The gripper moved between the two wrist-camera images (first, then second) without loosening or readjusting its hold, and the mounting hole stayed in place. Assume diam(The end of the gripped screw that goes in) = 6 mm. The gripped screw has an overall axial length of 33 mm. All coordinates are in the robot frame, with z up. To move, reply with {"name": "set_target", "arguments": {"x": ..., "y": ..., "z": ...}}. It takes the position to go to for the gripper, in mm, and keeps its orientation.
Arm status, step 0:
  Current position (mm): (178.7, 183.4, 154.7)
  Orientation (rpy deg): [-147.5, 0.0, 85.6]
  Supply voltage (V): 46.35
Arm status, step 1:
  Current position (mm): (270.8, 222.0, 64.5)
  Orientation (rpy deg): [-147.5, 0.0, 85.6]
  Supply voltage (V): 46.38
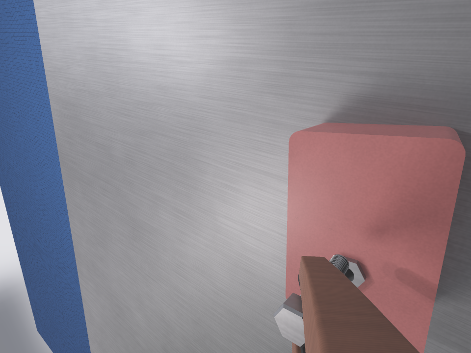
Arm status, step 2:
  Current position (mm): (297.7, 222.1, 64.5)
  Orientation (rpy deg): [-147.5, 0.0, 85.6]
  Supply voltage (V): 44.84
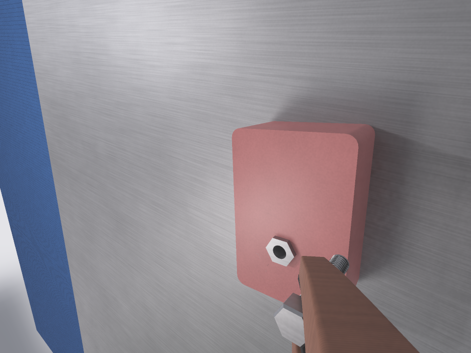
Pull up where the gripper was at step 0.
(178.7, 183.4, 154.7)
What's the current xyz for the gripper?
(297.7, 222.1, 64.5)
